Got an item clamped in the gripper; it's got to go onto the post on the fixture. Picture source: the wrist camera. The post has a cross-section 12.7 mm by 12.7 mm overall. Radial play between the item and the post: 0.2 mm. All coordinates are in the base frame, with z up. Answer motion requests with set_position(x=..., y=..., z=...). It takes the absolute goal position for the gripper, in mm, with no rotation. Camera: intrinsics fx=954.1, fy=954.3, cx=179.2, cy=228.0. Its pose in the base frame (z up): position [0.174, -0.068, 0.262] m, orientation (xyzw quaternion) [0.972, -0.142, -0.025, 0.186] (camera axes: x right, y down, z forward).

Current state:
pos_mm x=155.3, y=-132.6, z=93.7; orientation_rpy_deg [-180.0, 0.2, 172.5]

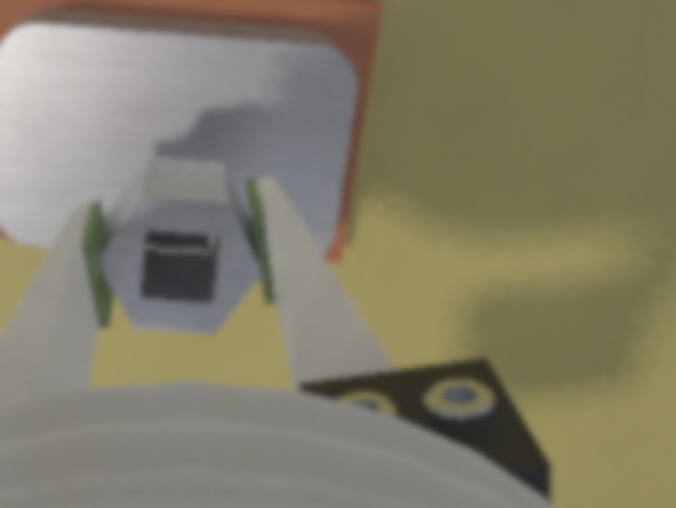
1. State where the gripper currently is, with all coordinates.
x=155.3, y=-132.6, z=93.7
